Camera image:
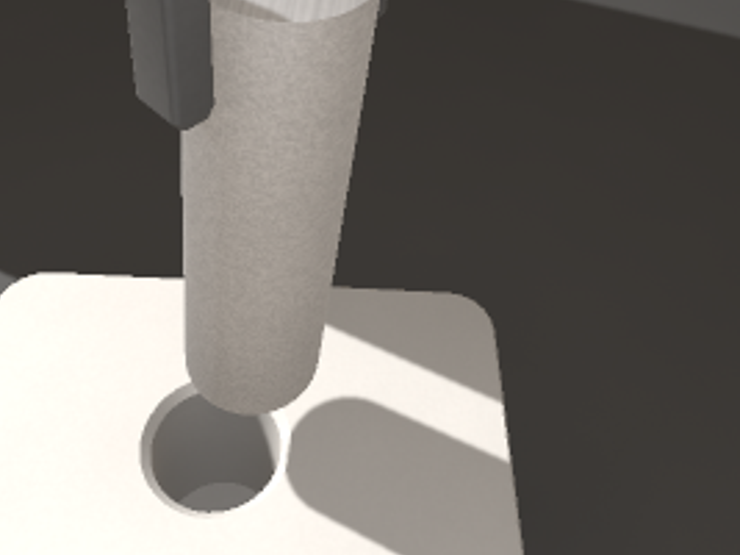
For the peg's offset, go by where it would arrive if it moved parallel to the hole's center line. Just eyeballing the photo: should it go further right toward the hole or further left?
It should go further left.
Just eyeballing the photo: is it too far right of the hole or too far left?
It's too far right.
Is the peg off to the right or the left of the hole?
It's off to the right.
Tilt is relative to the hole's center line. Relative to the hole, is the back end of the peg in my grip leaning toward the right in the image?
Yes
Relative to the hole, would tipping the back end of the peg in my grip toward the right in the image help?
No
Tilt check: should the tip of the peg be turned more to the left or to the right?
right
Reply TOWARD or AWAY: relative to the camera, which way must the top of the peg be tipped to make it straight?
AWAY
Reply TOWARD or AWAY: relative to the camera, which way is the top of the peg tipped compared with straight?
TOWARD
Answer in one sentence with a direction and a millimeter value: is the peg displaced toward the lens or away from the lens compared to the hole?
It is displaced 4.4 mm away from the lens.
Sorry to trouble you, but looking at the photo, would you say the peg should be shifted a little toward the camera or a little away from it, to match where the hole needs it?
toward
